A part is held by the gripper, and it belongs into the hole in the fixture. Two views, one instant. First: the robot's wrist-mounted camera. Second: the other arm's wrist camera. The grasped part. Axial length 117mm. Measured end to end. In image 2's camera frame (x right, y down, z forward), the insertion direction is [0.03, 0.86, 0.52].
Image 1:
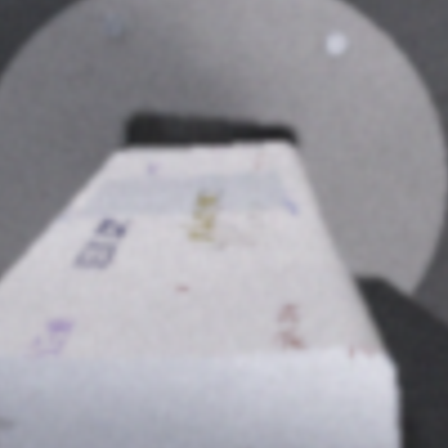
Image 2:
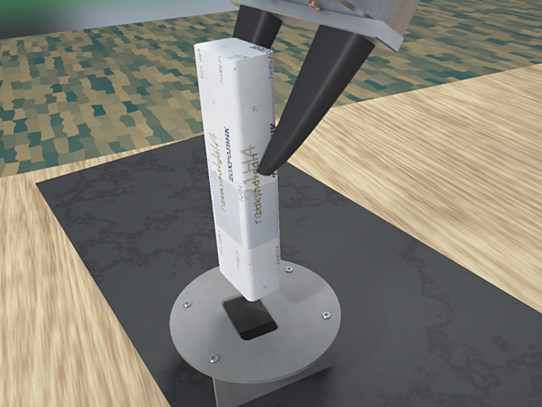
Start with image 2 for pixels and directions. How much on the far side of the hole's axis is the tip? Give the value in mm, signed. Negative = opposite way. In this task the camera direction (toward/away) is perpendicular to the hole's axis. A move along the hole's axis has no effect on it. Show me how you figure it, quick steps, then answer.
Tip at x=249, y=277, hole at x=249, y=313
Gap along the axis ≈ 23.7 mm
Pushed straight in, it lands at x=252, y=311
Its miss has a component of 1.5 px farther from the camera
Scale that way ≈ 1.3 px/mm
Offset = 1.5 / 1.3 = 1.2 mm
=> 1.2

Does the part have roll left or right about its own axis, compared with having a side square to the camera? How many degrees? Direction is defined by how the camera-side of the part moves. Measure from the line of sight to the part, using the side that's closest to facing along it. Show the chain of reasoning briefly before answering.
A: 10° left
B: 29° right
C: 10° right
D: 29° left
Across its tip, its midline runs from x=233, y=285 to x=265, y=270
Square to the camera, that would run from x=230, y=279 to x=268, y=276
So it's rolled about 29° right
=> B

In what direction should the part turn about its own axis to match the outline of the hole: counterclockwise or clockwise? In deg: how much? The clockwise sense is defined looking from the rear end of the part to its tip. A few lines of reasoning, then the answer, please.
Across its tip, its midline runs from x=233, y=285 to x=265, y=270
Matched to the hole, that would run from x=232, y=283 to x=267, y=272
So it's rolled about 9° counterclockwise
=> 9° clockwise

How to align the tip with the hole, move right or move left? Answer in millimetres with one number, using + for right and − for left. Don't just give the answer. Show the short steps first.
Tip at x=249, y=277, hole at x=249, y=313
Gap along the axis ≈ 23.7 mm
Pushed straight in, it lands at x=252, y=311
Its miss has a component of 3.2 px right
Scale that way ≈ 1.85 px/mm
Offset = 3.2 / 1.85 = 1.7 mm
=> -1.7
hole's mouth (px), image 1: x=207, y=170
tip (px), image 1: x=205, y=200
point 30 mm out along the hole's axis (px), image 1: x=202, y=196
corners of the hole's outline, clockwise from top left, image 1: x=127, y=112, x=299, y=127, x=289, y=224, x=115, y=209
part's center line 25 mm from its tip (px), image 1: x=200, y=229
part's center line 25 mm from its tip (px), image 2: x=246, y=238
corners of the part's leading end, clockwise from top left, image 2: x=218, y=269, x=249, y=255, x=283, y=286, x=250, y=302
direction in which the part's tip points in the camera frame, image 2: [0.03, 0.86, 0.52]
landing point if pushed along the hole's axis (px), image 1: x=209, y=179

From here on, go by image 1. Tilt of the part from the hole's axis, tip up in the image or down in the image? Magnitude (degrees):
0°

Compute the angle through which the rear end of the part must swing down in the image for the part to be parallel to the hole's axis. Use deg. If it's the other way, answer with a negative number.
0
